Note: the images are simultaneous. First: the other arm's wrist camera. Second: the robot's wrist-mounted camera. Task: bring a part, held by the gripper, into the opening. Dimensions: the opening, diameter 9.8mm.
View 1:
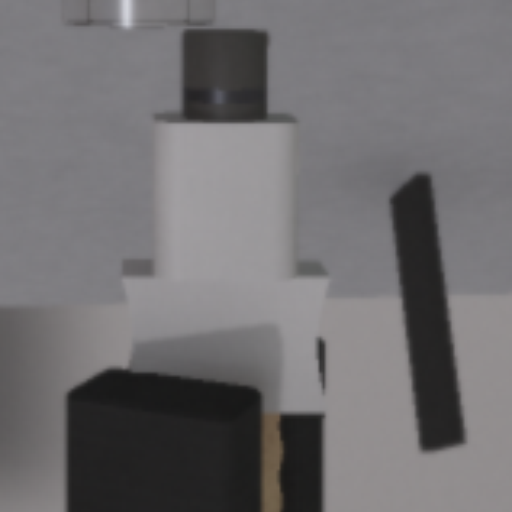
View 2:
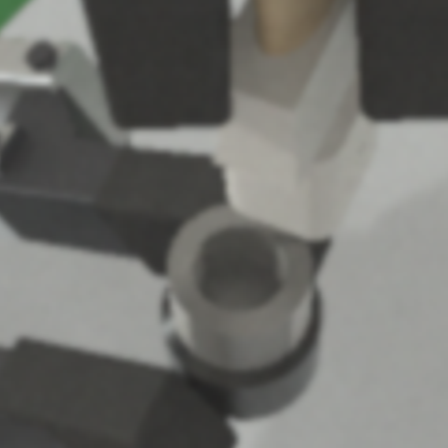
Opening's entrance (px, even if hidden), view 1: (138, 22)
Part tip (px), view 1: (225, 30)
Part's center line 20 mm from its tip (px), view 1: (223, 230)
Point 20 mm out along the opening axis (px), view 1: (138, 227)
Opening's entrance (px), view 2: (239, 268)
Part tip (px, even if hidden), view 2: (304, 208)
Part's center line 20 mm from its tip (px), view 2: (301, 107)
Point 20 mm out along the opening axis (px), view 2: (235, 176)
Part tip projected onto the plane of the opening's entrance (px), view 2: (304, 212)
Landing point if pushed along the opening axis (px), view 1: (225, 21)
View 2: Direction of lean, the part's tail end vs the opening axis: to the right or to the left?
Left
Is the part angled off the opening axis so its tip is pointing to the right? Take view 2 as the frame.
Yes
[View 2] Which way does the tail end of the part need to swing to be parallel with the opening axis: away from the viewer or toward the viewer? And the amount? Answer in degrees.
0.5° toward
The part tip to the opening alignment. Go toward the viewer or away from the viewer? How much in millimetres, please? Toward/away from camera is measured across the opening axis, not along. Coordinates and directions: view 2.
6.5 mm toward
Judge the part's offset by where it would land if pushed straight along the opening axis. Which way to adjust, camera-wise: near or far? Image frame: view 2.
Near.
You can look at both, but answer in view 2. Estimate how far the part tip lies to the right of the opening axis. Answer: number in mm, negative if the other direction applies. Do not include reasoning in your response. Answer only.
6.7
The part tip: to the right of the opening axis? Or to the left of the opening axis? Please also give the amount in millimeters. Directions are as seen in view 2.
6.7 mm right
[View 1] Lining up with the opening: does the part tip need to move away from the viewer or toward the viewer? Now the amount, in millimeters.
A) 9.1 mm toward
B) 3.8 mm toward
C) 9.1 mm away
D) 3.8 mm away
B
